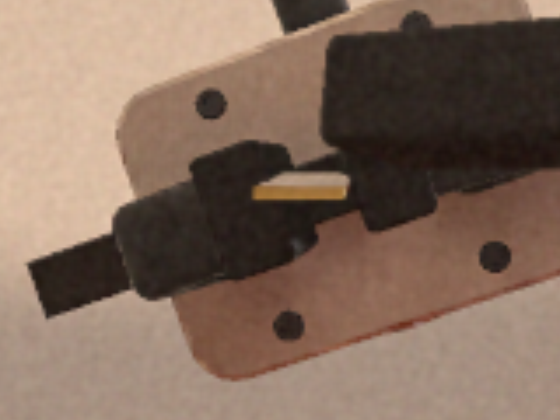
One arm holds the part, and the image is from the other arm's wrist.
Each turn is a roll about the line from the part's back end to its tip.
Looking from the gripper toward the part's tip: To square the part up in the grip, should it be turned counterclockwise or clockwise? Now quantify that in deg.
20 degrees clockwise
